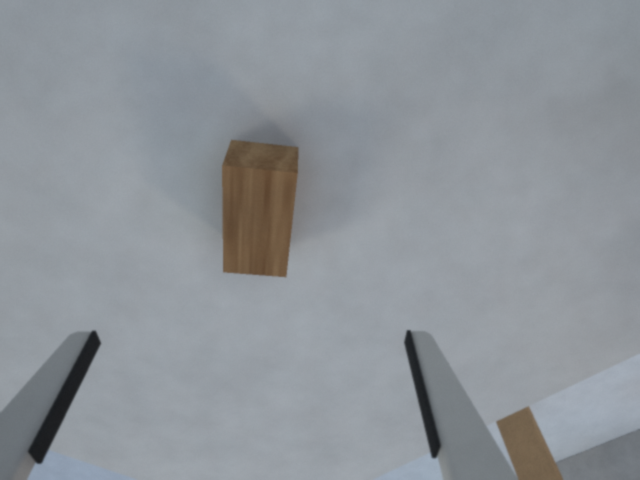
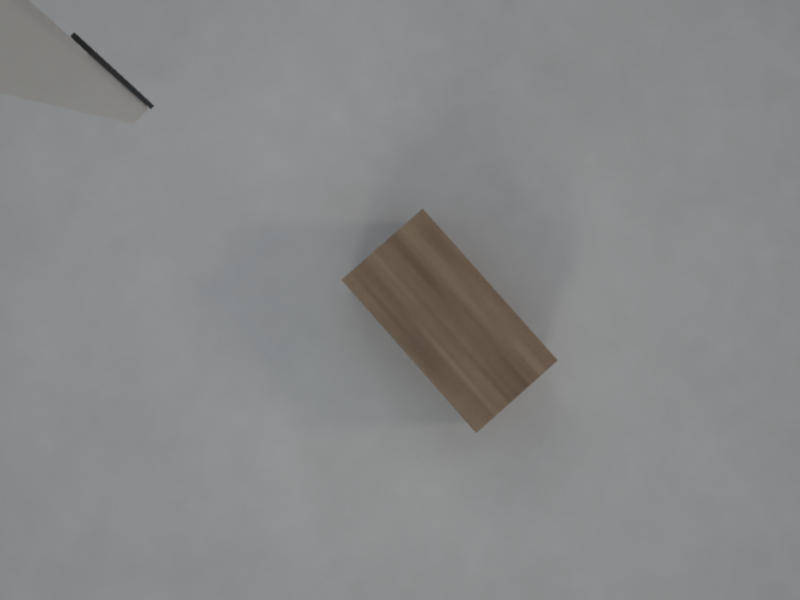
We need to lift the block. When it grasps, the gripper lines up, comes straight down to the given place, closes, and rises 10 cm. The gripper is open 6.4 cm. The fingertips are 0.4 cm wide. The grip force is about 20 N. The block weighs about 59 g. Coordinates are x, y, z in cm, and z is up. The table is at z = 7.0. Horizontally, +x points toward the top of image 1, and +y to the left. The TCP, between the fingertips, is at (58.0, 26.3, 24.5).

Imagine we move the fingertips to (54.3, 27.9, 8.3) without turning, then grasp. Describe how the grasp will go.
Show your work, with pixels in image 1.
Open fingertips: (204, 159) and (316, 161)
Their height above the table: 1.3 cm
Way in: clear.
The fingers overlap it by 2.1 cm from their tips.
Width at the pads: 3.9 cm
Once gripped, the pads press on it about 5° from head-on.
Weight: about 59 g
Center of mass: (259, 211), 3.2 cm horizontally from the middle of where it's gripped
The pads can hold that.
Answer: It's held firmly, and lifts cleanly.

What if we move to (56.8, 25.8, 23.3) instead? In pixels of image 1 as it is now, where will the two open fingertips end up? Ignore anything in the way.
(154, 333) and (410, 333)

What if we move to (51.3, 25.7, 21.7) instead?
(206, 401) and (383, 399)

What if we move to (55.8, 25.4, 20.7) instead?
(197, 290) and (400, 290)

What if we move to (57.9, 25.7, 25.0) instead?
(119, 361) and (437, 360)

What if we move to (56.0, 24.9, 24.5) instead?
(183, 391) and (450, 389)

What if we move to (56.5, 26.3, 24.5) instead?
(120, 381) and (397, 379)
